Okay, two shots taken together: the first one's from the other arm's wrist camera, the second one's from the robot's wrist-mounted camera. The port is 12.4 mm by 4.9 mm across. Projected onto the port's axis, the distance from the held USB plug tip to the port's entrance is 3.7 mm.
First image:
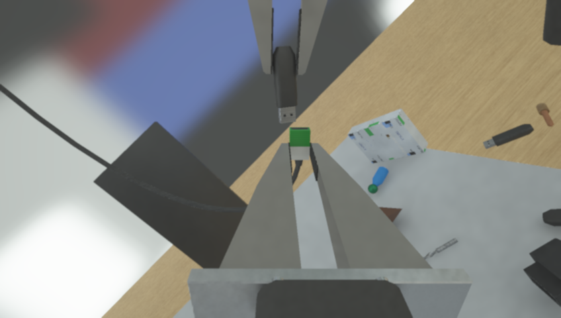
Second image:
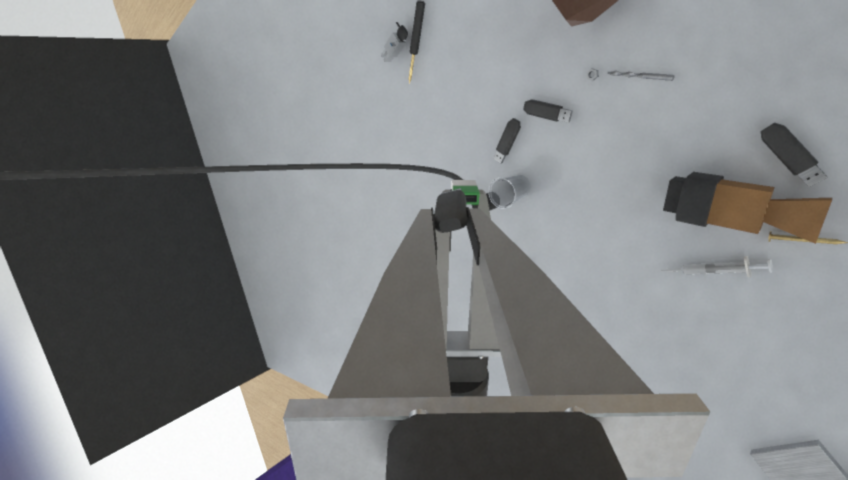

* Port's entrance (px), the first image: [299, 128]
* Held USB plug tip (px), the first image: [287, 122]
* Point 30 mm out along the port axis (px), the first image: [301, 87]
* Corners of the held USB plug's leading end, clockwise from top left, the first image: [279, 122], [294, 120], [296, 121], [280, 123]
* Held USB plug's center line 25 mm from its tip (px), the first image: [285, 88]
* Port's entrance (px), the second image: [466, 198]
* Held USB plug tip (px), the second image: [451, 194]
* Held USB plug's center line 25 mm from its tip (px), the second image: [451, 207]
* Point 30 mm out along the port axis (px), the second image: [471, 218]
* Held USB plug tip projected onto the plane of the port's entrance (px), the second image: [451, 192]
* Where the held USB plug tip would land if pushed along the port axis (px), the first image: [287, 126]
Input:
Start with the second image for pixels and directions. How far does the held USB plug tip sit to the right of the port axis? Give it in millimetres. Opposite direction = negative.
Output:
-8
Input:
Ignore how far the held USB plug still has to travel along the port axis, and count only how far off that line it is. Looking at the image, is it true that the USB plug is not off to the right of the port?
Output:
Yes
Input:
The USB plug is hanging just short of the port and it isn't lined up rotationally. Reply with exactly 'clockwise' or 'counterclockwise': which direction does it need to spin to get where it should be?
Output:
clockwise
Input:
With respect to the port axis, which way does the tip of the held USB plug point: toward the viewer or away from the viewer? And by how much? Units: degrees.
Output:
5 degrees away
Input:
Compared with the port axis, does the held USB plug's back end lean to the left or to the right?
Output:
Left
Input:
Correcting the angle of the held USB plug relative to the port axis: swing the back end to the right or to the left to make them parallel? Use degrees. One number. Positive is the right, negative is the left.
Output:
3
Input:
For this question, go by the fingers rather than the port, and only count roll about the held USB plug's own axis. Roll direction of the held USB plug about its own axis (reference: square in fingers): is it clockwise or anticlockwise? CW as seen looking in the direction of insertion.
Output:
Anticlockwise
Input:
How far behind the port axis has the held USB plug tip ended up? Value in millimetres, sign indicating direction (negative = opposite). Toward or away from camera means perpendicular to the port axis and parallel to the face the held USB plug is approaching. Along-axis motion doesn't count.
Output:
-6
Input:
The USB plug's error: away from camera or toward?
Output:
Toward the camera.
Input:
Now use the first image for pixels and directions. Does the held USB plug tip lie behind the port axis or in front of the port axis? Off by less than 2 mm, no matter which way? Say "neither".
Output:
Behind
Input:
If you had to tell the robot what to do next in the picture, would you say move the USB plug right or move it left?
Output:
I'd say move it right.
